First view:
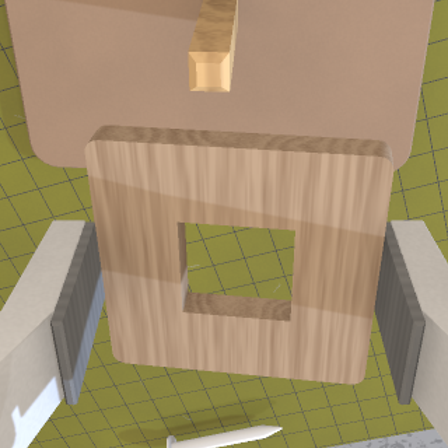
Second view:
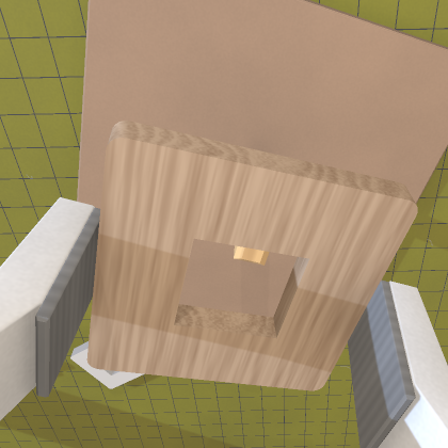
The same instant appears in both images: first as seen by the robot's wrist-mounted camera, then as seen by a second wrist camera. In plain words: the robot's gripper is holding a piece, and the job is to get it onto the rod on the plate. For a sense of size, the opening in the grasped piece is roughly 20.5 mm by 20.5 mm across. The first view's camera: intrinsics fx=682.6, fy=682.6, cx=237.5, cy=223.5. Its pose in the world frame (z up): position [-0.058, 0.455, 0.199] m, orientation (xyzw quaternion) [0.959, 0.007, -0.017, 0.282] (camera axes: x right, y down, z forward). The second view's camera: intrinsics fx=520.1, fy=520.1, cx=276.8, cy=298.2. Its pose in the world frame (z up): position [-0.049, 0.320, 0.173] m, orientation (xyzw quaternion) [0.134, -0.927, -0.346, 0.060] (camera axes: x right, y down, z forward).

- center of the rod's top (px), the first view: [208, 75]
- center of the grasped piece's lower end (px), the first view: [240, 253]
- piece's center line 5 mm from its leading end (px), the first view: [236, 269]
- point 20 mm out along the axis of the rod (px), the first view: [201, 112]
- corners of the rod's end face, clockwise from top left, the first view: [196, 63], [220, 63], [220, 86], [196, 86]
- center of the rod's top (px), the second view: [253, 253]
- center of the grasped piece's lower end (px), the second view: [237, 272]
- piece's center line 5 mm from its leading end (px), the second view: [238, 289]
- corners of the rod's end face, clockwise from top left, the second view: [246, 243], [265, 248], [259, 263], [241, 258]
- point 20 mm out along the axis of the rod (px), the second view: [251, 302]
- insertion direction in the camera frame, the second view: [-0.02, -0.66, 0.75]
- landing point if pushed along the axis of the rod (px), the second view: [243, 179]
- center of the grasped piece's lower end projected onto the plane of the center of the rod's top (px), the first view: [245, 162]

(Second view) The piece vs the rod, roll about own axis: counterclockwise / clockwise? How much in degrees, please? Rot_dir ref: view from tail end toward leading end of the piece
0°

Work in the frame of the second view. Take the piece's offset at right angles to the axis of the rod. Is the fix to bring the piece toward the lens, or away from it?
Away from the lens, 22.3 mm.

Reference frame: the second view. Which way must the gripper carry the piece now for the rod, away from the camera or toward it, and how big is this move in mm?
Away from the camera, 22.3 mm.
